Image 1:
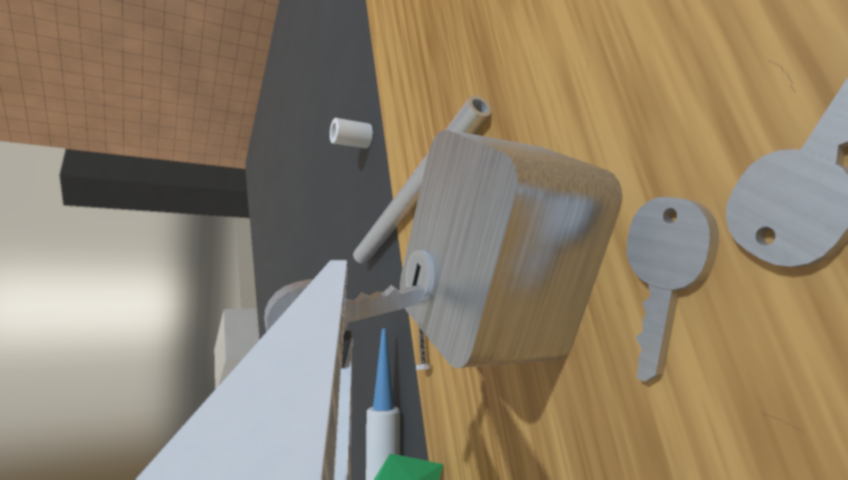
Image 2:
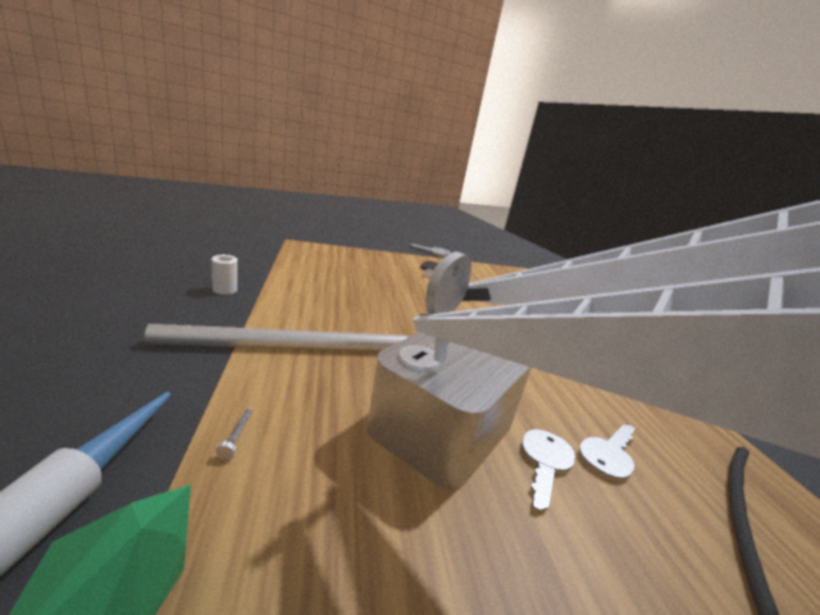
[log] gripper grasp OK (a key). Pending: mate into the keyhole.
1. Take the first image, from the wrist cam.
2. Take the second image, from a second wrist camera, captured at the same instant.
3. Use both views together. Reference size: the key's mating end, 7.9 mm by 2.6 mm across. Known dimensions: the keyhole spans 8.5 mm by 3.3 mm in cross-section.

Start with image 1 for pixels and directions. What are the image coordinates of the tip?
[423, 290]
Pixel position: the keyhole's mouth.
[416, 276]
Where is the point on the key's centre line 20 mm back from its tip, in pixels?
[362, 305]
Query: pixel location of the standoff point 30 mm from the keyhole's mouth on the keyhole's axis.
[328, 274]
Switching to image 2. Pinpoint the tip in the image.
[441, 361]
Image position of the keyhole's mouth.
[419, 355]
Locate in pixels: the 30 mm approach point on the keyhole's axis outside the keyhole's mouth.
[433, 289]
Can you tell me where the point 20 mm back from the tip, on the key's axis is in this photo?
[445, 322]
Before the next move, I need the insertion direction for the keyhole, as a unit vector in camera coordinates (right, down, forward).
[-0.17, 0.90, 0.40]
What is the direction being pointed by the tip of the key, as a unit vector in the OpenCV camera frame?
[-0.03, 0.81, 0.59]
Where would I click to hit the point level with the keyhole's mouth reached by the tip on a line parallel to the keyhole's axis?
[440, 366]
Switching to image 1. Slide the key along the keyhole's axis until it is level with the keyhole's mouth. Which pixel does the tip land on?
[429, 290]
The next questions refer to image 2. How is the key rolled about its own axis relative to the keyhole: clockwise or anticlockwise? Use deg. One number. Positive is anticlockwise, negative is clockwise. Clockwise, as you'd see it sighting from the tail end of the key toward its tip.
-1
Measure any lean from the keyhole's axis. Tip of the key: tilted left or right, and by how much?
Right by 6°
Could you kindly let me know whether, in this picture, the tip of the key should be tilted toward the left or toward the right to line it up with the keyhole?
The tip should be tilted toward the left.
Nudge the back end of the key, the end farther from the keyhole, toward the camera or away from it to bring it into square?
Away from it
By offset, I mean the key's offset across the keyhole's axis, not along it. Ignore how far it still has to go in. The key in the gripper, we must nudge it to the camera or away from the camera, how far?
Away from the camera, 5 mm.
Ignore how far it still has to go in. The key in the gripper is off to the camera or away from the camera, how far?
To the camera, 5 mm.
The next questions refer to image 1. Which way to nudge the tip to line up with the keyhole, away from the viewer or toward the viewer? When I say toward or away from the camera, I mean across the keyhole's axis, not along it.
away
